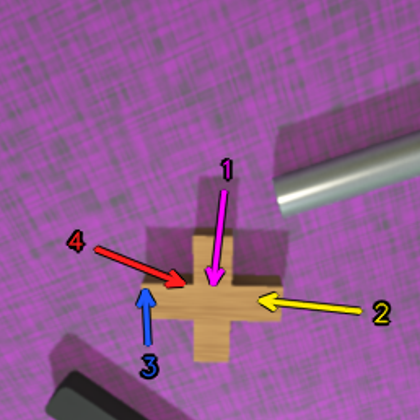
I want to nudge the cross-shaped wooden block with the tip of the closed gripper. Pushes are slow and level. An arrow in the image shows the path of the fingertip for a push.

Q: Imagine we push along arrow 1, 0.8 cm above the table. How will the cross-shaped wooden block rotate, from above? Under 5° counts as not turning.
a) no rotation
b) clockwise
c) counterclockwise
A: a

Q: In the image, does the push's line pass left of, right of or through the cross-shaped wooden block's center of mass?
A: Through it

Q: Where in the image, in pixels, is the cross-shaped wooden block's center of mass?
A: [212, 296]

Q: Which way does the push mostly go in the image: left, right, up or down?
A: down
